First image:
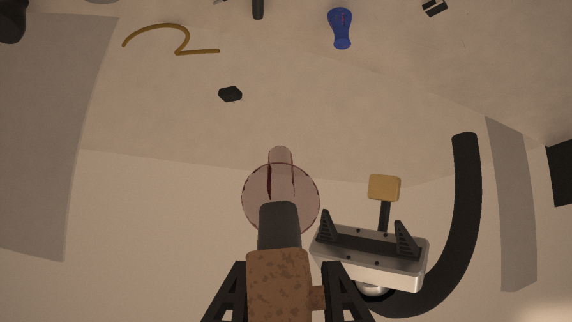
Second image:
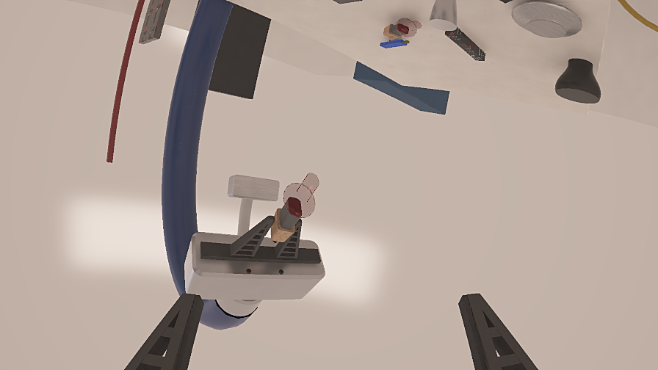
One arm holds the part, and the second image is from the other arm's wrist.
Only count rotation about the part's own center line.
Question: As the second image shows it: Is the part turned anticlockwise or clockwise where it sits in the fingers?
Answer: clockwise
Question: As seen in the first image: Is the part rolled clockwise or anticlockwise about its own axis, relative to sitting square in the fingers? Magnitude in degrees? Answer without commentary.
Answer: anticlockwise, 7.7°
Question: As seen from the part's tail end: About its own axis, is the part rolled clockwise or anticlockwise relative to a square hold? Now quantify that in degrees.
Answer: anticlockwise, 7.7°
